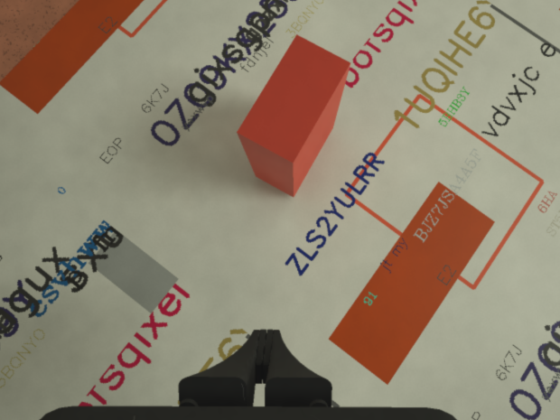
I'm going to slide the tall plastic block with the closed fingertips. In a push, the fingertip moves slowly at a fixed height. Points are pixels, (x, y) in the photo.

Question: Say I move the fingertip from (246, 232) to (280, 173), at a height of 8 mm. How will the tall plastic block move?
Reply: It slides along with almost no turn.
